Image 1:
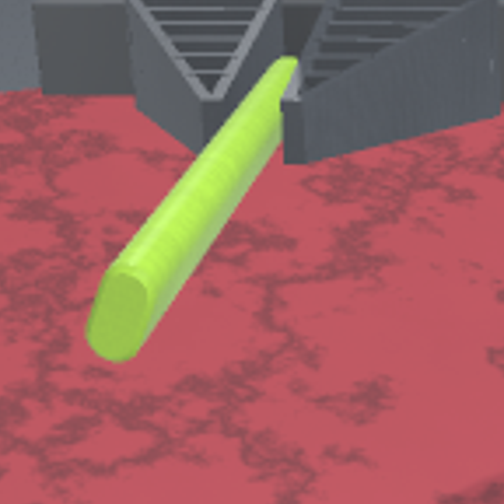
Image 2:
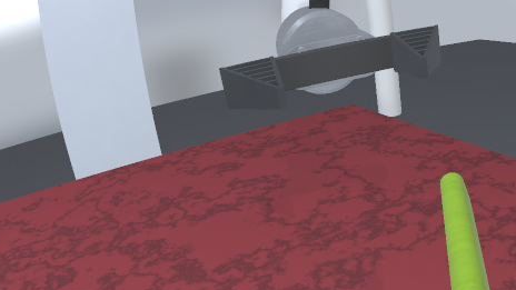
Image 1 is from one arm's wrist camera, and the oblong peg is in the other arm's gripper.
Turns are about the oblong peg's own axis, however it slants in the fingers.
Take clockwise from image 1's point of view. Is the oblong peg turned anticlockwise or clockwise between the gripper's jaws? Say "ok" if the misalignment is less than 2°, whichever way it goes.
Clockwise
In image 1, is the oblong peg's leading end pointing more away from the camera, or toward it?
Toward
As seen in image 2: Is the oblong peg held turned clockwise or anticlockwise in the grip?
Anticlockwise
